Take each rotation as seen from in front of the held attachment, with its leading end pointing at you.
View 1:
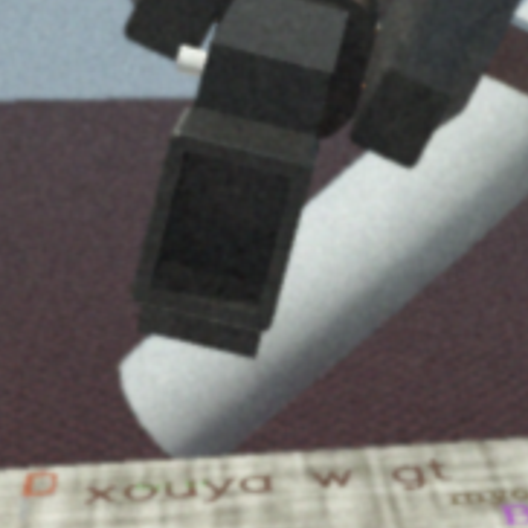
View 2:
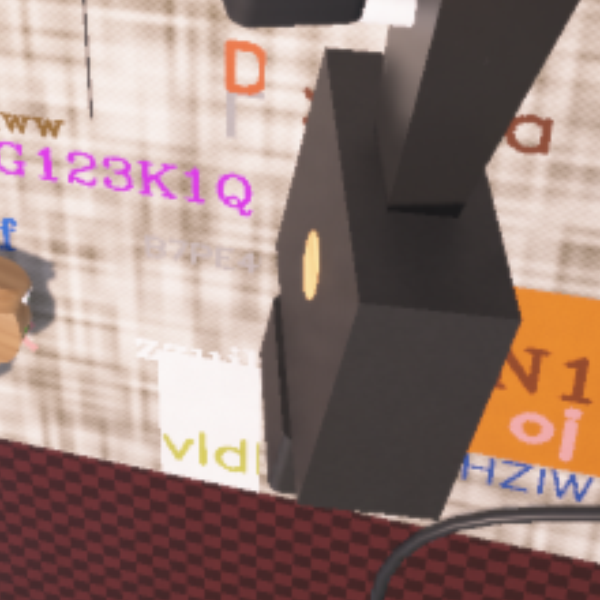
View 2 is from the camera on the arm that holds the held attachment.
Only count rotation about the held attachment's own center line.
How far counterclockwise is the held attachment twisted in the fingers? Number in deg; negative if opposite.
11
